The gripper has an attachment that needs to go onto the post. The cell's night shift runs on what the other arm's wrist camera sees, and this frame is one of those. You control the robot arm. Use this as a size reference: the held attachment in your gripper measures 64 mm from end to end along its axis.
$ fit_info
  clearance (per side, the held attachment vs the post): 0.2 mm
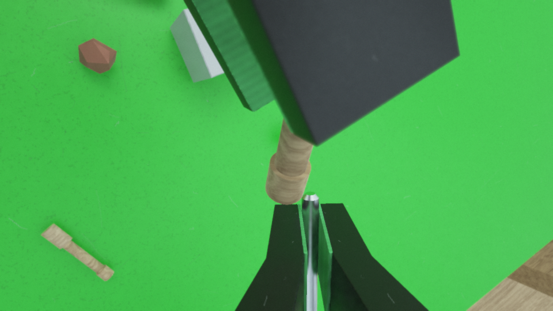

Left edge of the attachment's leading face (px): (265, 187)
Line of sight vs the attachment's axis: 40°
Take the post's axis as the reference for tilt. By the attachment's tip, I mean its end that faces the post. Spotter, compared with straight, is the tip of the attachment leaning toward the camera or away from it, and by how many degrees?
Away from the camera, 28°
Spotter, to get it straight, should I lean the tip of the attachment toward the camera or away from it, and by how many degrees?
Toward the camera, 28°
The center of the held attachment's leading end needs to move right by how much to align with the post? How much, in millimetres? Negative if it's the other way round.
7.2
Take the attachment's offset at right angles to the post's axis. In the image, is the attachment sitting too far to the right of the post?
No
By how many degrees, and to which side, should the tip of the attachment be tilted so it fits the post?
11° to the right
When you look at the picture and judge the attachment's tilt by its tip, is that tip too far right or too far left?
The tip is too far left.
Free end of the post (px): (310, 193)
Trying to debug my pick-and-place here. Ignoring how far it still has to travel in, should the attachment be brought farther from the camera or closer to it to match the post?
Farther
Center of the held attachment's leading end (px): (284, 189)
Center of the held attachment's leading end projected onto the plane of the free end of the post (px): (284, 212)
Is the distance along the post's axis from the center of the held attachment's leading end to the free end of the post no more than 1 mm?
No
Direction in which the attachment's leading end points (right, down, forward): [-0.15, 0.70, 0.70]
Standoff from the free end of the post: 6.4 mm
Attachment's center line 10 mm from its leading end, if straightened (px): (283, 151)
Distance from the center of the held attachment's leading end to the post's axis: 14.4 mm
